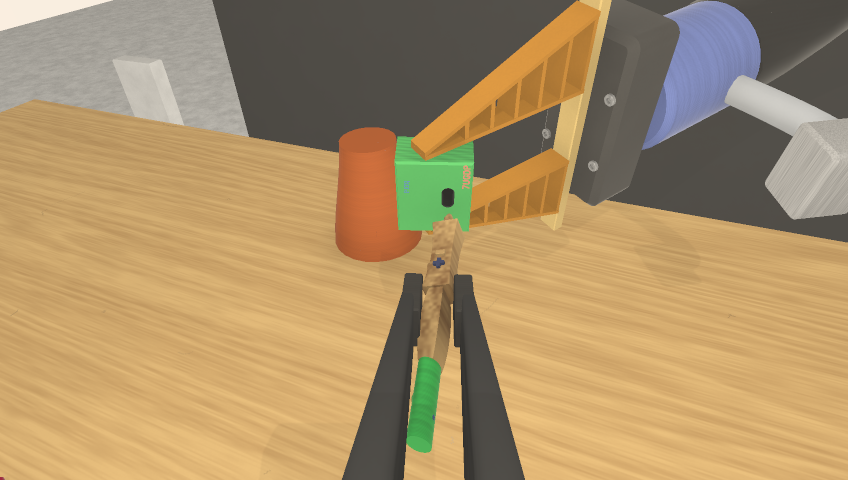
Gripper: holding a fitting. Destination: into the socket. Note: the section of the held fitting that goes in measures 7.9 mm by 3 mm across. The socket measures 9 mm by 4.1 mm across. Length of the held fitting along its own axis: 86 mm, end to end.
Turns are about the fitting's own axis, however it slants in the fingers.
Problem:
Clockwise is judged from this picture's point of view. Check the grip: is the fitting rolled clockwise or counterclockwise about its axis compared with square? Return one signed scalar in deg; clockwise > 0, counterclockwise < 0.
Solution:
-18

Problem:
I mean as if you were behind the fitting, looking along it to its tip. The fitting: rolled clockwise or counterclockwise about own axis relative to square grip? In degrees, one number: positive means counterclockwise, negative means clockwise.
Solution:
18

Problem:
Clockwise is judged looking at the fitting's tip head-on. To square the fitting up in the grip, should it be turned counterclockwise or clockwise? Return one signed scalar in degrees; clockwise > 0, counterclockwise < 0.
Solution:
-18

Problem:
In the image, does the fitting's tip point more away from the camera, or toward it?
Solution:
Away
